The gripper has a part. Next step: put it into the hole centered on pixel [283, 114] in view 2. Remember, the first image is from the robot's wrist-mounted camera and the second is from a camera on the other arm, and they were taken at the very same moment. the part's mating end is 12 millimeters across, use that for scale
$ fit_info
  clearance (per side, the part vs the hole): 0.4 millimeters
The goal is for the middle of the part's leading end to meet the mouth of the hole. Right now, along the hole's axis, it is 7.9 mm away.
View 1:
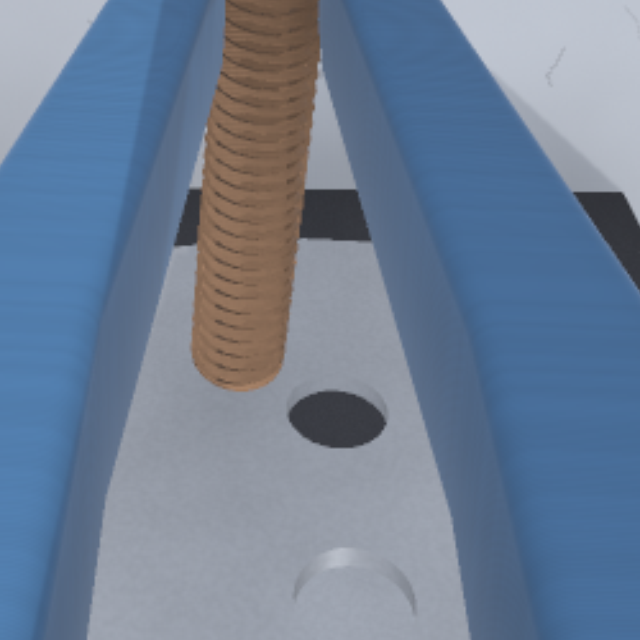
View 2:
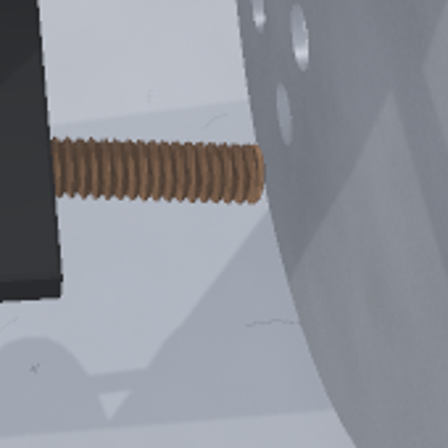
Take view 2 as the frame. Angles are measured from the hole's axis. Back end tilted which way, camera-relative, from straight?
Toward the camera.

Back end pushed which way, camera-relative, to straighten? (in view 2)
Away from the camera.

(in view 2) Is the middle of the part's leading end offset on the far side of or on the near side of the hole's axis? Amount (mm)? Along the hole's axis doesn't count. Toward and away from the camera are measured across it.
6 mm to the near side

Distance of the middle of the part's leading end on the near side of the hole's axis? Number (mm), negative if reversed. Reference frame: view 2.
6
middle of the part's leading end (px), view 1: (237,354)
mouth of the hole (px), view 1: (336,410)
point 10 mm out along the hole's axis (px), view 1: (338,342)
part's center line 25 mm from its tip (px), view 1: (251,199)
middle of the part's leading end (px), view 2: (256,174)
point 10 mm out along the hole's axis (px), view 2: (234,119)
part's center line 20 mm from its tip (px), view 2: (154,170)
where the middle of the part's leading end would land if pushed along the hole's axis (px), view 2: (297,169)
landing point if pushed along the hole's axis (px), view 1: (237,407)

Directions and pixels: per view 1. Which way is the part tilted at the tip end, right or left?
Left

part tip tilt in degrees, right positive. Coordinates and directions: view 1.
-5
